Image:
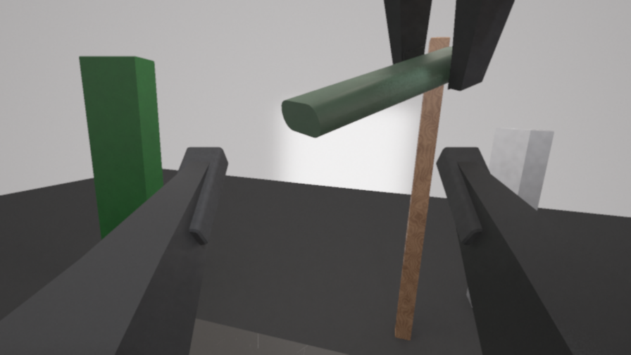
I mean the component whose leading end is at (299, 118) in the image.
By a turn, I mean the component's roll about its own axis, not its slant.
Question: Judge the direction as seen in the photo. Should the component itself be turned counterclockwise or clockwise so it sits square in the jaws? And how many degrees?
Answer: clockwise, 8 degrees

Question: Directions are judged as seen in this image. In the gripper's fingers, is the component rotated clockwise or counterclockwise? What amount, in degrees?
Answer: counterclockwise, 8 degrees

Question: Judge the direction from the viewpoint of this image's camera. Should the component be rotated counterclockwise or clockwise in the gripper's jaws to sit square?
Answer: clockwise

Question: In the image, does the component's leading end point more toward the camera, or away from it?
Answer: toward
